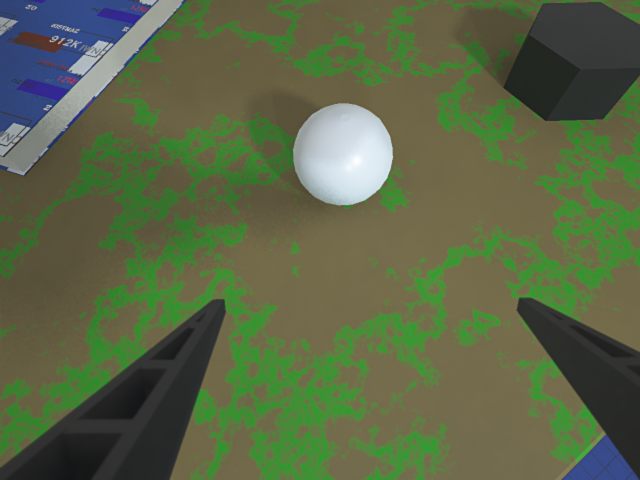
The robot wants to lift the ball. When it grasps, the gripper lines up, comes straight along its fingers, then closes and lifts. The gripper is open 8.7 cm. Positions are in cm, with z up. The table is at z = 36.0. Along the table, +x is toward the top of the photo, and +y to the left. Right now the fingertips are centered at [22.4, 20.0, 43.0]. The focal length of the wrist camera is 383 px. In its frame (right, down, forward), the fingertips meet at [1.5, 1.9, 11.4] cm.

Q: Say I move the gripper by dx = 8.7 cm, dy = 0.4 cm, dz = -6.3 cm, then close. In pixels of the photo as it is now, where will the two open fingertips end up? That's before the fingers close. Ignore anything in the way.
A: [262, 194] and [420, 193]

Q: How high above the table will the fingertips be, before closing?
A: 0.6 cm

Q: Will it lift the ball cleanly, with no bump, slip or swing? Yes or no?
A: No

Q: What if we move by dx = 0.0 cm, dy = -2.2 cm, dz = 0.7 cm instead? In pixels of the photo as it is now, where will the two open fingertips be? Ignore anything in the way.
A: [299, 297] and [608, 295]

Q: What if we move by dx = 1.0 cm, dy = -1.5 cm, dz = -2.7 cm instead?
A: [283, 304] and [517, 303]

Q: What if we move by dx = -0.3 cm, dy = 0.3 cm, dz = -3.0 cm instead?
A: [235, 342] and [475, 340]

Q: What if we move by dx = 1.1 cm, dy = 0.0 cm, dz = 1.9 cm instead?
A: [215, 241] and [539, 240]
